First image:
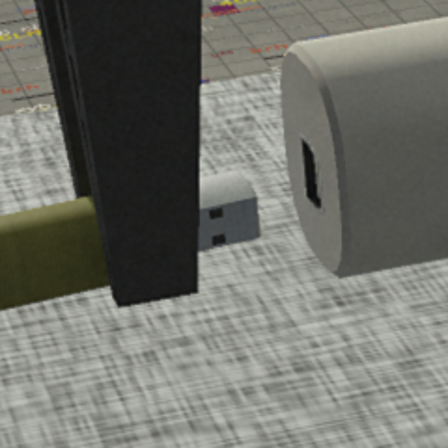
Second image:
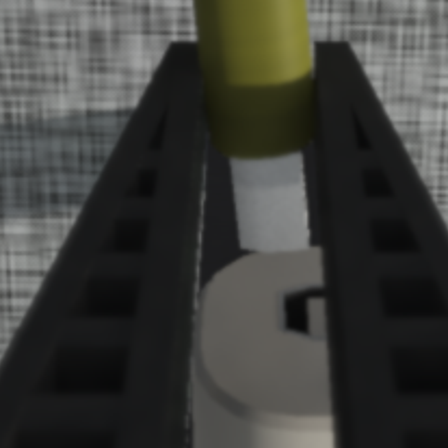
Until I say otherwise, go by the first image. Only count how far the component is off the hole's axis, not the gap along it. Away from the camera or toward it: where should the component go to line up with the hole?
Away from it

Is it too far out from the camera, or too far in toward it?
Too far in toward the camera, 4.3 mm.

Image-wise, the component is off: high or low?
Low

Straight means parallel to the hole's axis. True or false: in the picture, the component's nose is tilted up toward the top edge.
True

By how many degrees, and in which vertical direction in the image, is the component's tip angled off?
2° up

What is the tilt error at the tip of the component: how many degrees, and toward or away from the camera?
5° away from the camera

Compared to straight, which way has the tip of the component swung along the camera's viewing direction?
Away from the camera
